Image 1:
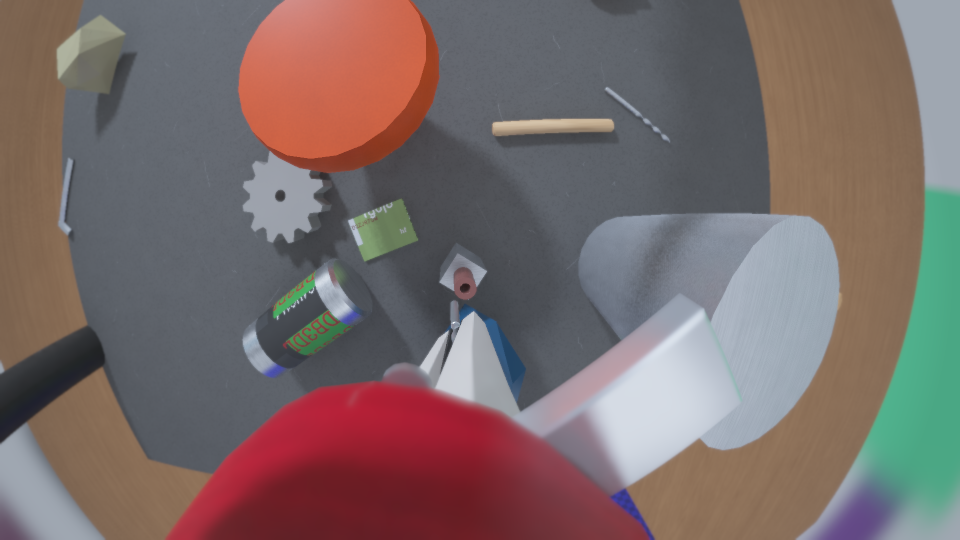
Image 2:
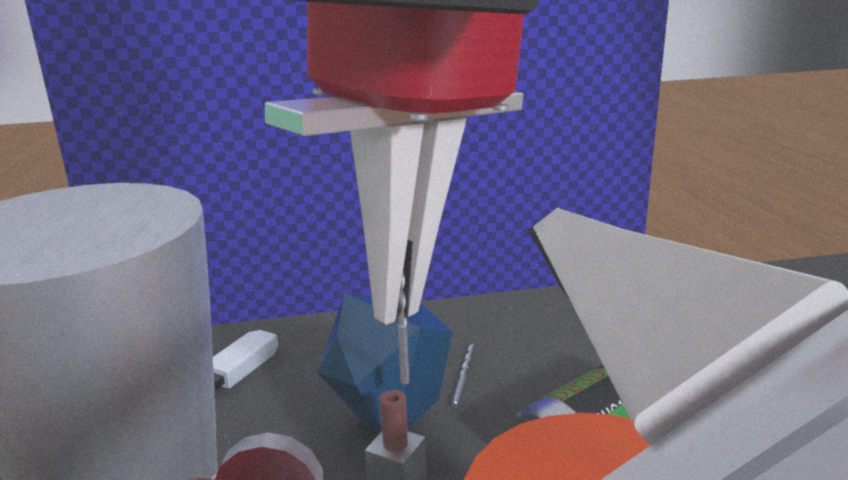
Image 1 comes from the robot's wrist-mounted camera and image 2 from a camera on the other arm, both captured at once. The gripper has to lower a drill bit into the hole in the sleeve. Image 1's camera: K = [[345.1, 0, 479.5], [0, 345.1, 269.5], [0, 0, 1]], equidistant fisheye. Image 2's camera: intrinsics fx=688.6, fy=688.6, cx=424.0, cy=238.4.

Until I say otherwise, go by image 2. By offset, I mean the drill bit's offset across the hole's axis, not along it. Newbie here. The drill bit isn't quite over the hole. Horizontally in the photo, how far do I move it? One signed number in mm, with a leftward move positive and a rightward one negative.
+4 mm
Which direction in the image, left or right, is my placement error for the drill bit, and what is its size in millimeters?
Right, 4 mm
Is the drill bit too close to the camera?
No.
